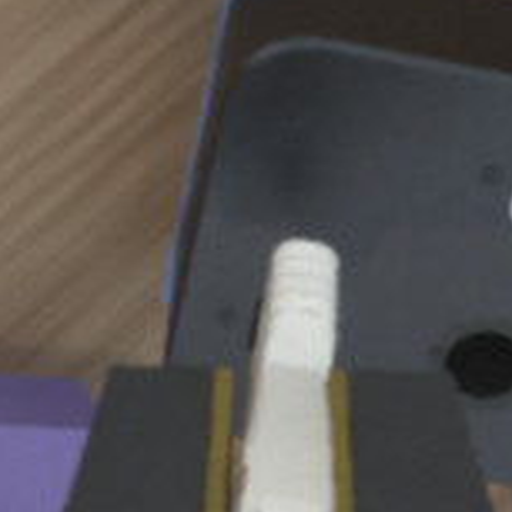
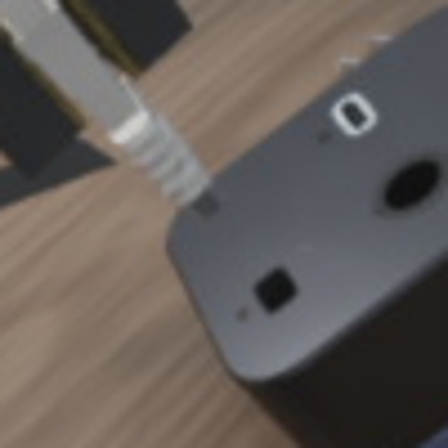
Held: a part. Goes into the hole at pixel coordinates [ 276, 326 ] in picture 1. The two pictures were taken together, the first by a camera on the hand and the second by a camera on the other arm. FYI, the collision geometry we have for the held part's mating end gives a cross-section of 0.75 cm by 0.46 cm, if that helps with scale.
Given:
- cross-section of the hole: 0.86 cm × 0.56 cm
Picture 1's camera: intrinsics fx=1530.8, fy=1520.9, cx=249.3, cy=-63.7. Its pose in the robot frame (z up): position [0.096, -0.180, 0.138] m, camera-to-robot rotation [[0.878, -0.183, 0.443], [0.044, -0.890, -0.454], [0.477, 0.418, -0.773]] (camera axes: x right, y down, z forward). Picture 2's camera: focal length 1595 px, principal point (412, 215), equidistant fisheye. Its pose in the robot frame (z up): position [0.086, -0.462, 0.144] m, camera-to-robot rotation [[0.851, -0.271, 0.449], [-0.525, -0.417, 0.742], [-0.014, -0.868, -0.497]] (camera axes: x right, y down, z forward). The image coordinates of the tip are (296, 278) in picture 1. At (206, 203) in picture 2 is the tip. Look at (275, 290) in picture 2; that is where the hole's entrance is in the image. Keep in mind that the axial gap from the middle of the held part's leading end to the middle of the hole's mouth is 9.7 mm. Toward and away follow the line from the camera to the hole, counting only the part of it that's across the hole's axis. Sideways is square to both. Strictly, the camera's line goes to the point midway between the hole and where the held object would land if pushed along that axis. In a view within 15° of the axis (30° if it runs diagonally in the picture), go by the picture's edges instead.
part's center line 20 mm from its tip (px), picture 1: (287, 406)
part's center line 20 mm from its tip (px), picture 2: (119, 109)
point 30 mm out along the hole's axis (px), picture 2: (149, 142)
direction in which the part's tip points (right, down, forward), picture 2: [0.52, 0.62, 0.59]
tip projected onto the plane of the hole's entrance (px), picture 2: (244, 247)
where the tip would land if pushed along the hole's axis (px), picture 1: (295, 226)
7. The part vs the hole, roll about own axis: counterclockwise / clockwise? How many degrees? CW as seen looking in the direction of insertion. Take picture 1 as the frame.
2° counterclockwise
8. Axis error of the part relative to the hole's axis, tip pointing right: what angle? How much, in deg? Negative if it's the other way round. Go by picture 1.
2
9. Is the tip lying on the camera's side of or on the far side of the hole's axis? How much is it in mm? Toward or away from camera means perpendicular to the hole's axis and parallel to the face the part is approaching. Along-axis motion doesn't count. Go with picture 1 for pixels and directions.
13.0 mm to the camera's side
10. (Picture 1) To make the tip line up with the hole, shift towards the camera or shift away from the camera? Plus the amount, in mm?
13.0 mm away
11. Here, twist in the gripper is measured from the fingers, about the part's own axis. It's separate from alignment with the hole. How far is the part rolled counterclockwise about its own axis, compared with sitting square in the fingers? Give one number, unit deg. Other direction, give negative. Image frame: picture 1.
-9
